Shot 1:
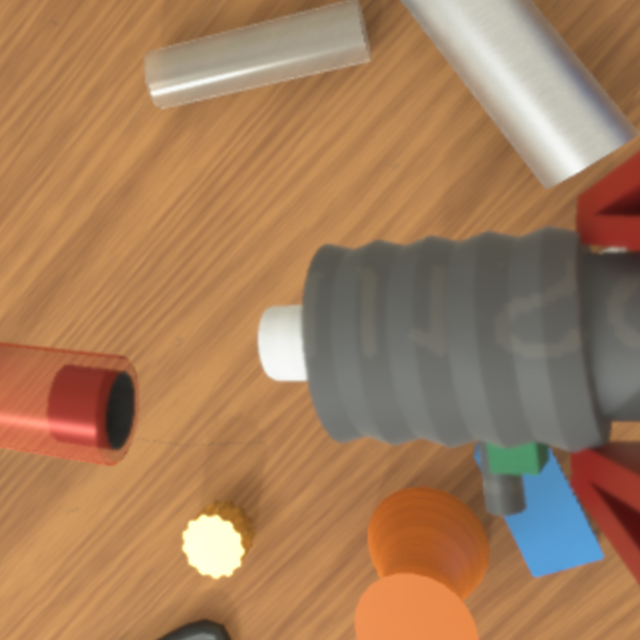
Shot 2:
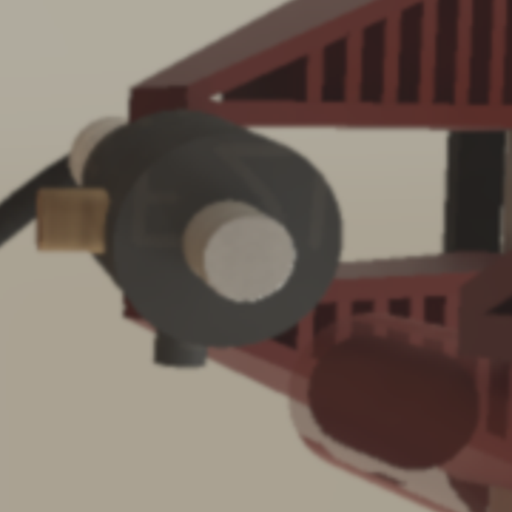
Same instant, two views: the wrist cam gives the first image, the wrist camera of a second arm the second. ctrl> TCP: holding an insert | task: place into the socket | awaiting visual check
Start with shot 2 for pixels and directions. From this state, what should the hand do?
Tilt the insert's back end 9° down in the image and 6° closer to the camera, pivoting on its tip. Shift the insert 7.3 mm down in the image and 3.9 mm farther from the camera. Then guide it straight in.
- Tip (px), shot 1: [272, 342]
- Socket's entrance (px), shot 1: [120, 410]
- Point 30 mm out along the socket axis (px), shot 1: [438, 454]
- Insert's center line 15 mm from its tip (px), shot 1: [435, 339]
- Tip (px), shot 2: [248, 258]
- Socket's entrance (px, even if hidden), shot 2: [365, 392]
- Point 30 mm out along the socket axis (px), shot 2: [193, 334]
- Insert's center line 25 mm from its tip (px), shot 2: [175, 204]
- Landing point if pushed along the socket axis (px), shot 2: [342, 275]
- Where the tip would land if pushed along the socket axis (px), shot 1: [129, 329]
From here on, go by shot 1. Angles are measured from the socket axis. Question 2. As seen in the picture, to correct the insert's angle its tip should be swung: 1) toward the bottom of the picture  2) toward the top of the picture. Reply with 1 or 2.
2
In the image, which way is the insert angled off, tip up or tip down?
Tip down
